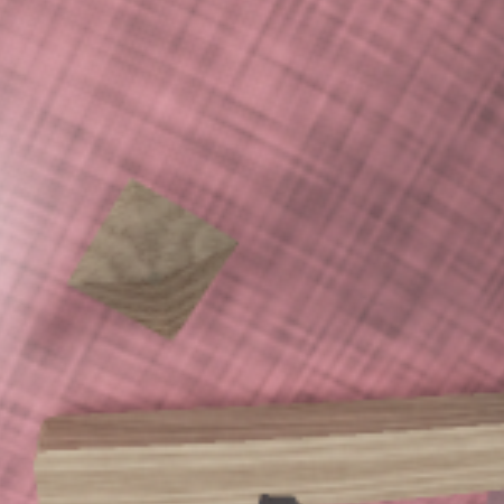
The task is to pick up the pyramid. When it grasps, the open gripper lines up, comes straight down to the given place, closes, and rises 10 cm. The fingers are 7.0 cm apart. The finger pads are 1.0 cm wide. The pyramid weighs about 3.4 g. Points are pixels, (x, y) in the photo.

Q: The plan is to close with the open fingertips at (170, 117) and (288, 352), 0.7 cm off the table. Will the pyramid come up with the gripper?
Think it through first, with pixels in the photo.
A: Way in: clear.
Between the pads: nothing. They close 0.3 cm short of it.
Answer: No
